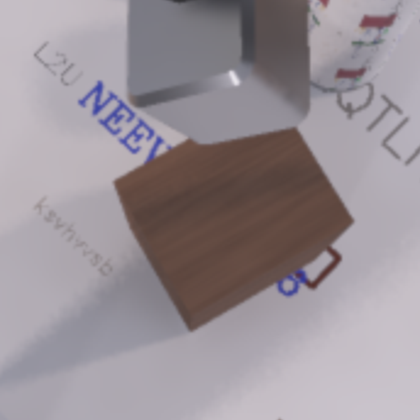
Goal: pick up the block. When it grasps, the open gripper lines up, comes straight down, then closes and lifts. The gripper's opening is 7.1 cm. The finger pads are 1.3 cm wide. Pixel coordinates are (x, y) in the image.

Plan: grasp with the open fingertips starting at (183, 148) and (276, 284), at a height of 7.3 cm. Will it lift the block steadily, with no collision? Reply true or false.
true
